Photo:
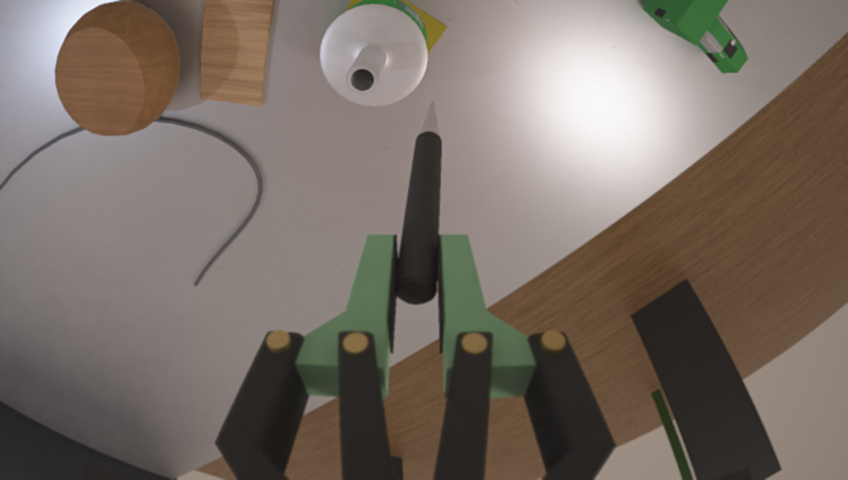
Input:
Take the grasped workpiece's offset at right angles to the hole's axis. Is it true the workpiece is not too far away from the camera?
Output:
No
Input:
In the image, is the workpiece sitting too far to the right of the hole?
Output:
Yes
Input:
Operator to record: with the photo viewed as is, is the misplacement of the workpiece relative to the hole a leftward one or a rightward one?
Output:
Rightward
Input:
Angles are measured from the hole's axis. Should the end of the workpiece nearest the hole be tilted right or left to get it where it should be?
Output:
left
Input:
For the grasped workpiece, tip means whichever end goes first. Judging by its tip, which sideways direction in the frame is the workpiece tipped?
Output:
Right
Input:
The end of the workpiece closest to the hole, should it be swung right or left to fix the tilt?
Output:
It should be swung left.
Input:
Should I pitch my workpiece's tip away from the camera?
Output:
Yes.
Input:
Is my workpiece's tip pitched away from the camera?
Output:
No.
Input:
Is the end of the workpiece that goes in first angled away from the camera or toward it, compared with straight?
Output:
toward
